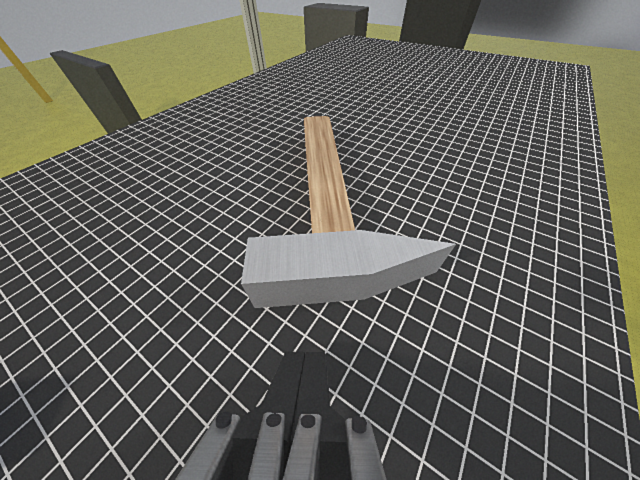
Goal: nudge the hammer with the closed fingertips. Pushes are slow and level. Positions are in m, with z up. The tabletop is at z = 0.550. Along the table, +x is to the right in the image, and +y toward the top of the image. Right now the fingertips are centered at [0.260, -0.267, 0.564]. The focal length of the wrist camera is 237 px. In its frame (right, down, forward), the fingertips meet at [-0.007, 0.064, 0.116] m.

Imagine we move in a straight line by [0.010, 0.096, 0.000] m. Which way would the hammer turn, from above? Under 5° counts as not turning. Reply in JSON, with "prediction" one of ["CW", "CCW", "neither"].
{"prediction": "CW"}

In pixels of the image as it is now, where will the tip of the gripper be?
[323, 225]
